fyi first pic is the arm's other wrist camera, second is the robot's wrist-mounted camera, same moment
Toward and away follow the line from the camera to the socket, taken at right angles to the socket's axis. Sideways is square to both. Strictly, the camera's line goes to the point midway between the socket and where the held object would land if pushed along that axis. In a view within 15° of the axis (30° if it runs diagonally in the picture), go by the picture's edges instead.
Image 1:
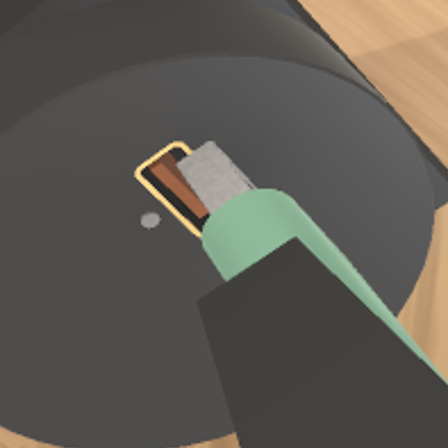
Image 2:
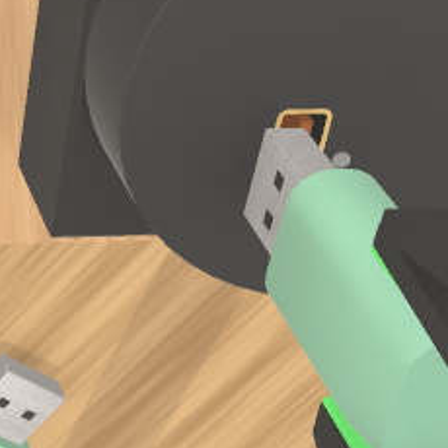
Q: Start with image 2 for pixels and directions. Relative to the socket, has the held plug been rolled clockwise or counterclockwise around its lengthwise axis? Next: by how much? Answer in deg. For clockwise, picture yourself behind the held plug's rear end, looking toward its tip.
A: clockwise, 1 degree
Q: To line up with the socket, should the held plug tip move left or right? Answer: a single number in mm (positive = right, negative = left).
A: 2.6
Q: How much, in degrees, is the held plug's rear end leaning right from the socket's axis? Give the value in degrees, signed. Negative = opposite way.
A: -1
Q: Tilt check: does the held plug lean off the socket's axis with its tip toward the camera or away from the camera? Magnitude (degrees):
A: 0 degrees
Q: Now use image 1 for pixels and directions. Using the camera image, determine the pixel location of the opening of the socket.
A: (190, 190)
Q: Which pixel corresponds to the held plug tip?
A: (223, 183)
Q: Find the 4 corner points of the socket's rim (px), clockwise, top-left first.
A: (137, 172), (177, 143), (242, 208), (202, 235)
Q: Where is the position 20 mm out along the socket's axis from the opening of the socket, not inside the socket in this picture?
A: (270, 310)
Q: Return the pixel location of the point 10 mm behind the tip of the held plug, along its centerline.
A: (264, 238)
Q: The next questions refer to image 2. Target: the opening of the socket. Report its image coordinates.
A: (294, 160)
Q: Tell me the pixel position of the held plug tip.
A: (273, 171)
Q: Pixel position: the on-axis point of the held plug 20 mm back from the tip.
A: (353, 284)
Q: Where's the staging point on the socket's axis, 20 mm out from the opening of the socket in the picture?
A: (379, 267)
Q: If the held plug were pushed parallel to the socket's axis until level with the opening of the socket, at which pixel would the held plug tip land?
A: (265, 161)
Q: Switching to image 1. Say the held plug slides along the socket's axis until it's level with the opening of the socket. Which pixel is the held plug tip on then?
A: (215, 172)
